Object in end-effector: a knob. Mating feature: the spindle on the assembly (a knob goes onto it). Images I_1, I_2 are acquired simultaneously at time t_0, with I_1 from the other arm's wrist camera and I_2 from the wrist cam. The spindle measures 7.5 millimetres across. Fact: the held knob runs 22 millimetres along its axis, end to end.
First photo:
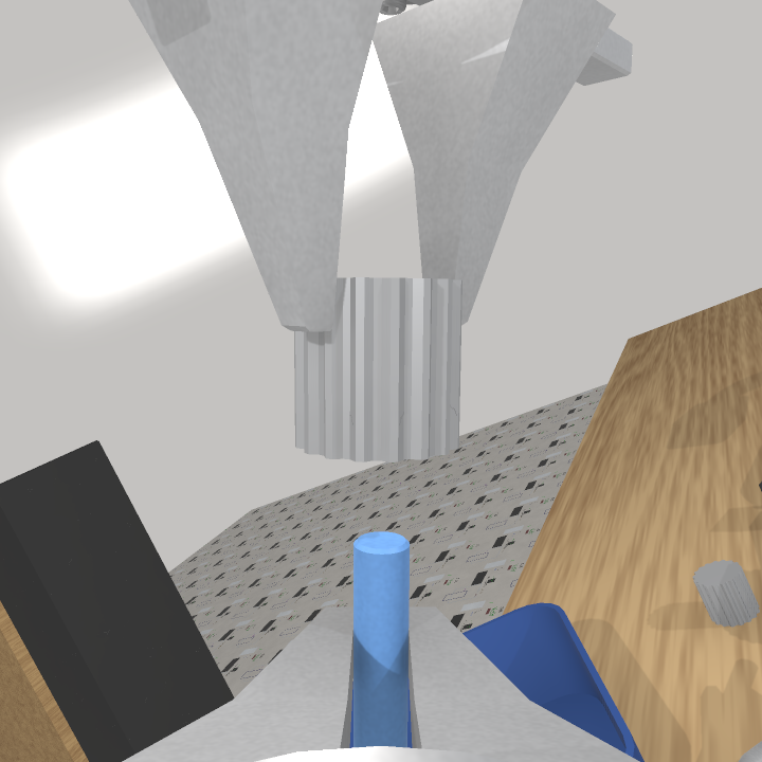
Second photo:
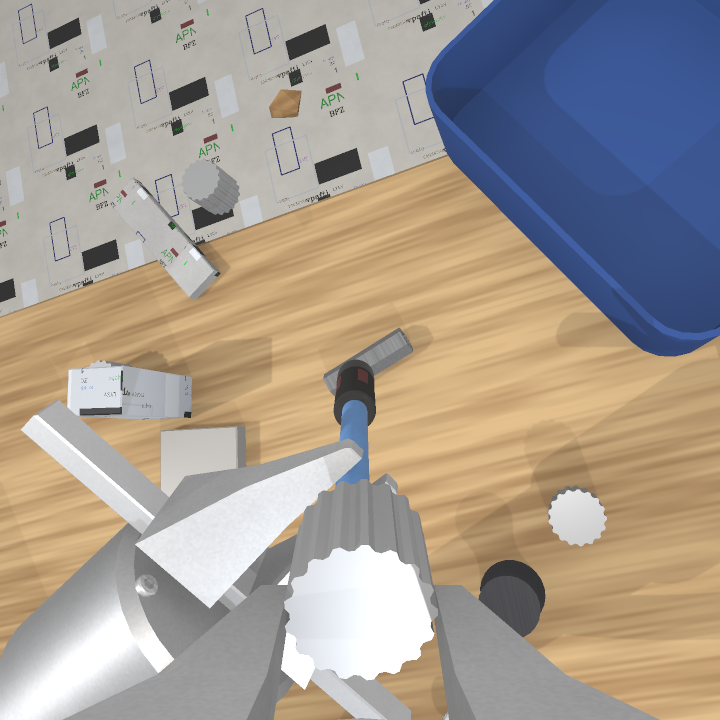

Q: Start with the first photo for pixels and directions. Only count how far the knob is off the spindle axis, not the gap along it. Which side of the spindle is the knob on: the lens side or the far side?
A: the far side

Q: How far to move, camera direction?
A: 3.2 mm toward the camera.

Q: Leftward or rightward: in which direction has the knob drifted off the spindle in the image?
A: Leftward

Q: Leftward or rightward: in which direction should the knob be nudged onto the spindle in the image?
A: Rightward
